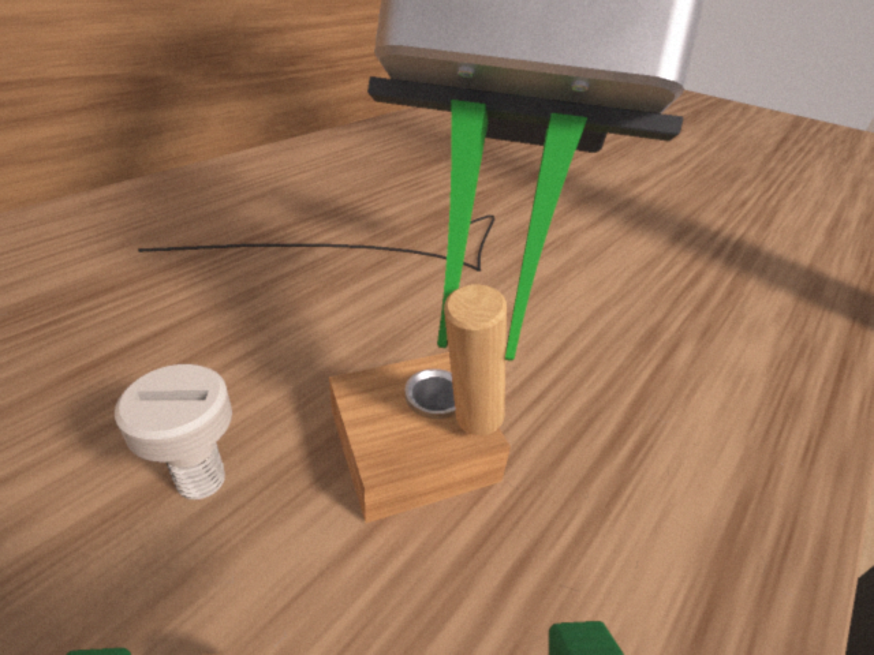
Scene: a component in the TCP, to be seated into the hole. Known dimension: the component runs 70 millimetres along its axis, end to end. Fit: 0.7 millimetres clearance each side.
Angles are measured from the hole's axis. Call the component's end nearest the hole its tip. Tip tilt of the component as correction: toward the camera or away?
As correction, the tip should be tilted 11° toward the camera.
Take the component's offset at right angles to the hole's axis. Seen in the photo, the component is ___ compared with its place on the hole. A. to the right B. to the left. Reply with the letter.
A
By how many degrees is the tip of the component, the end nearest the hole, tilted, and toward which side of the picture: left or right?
8° to the right
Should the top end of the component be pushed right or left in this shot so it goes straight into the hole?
Right.
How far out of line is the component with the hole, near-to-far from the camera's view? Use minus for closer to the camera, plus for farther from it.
-15.5 mm
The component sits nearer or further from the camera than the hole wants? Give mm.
Nearer, 15.5 mm.
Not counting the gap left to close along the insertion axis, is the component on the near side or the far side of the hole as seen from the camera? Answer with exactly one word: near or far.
near
